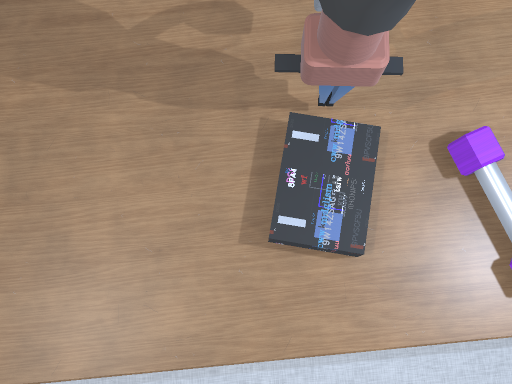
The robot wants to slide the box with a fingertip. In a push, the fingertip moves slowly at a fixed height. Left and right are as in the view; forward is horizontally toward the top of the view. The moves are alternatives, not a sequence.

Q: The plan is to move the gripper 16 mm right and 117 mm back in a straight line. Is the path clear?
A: No

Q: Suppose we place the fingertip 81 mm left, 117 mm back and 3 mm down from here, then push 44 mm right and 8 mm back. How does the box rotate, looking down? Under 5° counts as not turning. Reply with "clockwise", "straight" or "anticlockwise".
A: anticlockwise

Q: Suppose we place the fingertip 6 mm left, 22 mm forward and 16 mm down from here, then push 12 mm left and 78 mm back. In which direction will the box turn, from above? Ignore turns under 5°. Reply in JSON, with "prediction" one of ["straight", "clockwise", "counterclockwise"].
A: {"prediction": "counterclockwise"}

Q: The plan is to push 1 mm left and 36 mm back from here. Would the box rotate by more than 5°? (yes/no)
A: no

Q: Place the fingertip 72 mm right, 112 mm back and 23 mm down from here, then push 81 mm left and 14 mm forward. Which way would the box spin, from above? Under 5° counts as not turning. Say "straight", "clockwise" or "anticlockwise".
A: clockwise

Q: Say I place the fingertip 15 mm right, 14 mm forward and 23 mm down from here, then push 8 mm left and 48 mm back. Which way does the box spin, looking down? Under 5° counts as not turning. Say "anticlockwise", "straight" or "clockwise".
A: straight

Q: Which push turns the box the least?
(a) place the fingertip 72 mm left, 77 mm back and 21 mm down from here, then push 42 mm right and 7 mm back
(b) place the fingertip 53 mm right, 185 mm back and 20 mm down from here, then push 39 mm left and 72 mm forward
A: (a)

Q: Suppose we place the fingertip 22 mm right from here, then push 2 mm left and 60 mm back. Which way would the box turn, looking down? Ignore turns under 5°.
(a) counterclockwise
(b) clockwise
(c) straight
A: b

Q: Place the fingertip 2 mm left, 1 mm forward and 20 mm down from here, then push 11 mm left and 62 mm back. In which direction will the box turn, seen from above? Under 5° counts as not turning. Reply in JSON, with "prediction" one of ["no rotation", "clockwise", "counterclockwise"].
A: {"prediction": "counterclockwise"}

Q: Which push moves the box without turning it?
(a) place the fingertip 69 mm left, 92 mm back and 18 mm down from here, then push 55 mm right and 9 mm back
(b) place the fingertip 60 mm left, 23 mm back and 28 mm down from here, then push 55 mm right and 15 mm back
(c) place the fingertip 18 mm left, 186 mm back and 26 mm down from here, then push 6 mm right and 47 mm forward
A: (c)

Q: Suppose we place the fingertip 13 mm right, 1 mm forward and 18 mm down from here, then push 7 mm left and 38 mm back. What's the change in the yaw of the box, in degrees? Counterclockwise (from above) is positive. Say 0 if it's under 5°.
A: 0

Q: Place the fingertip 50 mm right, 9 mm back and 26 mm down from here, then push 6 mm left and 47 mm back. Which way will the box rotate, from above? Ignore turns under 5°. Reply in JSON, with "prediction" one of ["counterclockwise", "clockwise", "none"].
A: {"prediction": "clockwise"}

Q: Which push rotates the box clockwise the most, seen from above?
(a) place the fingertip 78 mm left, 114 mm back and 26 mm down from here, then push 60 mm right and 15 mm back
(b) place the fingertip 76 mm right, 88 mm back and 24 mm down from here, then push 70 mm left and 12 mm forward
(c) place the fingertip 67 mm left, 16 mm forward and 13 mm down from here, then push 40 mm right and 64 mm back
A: (c)
